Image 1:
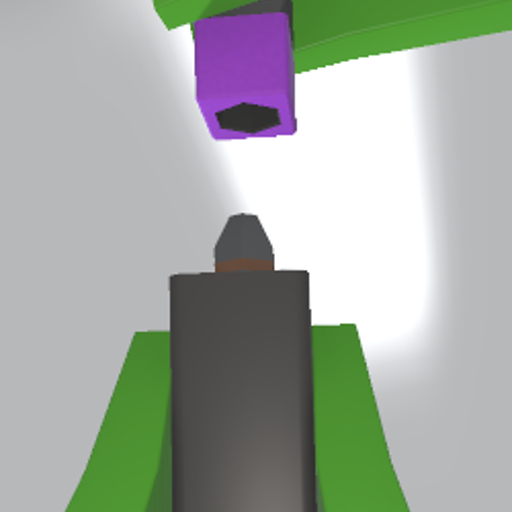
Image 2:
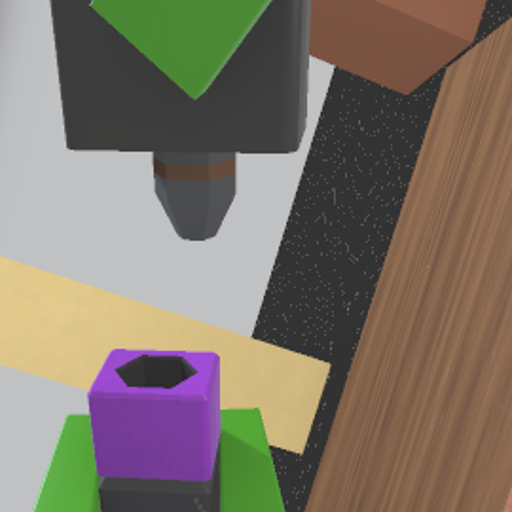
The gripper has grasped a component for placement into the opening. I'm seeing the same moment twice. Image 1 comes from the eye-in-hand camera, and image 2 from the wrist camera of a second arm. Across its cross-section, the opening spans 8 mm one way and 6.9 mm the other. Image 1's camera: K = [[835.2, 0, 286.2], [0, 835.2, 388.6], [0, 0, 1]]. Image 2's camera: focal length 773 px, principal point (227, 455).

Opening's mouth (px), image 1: (248, 118)
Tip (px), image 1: (243, 218)
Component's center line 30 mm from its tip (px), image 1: (250, 488)
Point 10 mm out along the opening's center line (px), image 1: (251, 199)
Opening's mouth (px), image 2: (156, 370)
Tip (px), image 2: (196, 235)
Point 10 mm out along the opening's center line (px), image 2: (150, 275)
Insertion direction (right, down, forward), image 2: [0.01, 0.85, 0.53]
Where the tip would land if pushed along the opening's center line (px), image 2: (200, 371)
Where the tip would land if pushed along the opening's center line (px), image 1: (240, 101)

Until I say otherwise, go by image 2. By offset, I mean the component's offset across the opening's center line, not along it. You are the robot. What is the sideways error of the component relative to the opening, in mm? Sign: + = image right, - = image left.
+4.5 mm

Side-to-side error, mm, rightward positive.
4.5 mm

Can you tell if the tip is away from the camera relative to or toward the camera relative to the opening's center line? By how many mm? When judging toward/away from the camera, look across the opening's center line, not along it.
Toward, 0.5 mm

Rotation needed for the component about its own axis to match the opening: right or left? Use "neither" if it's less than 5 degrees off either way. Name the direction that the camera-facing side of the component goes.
neither
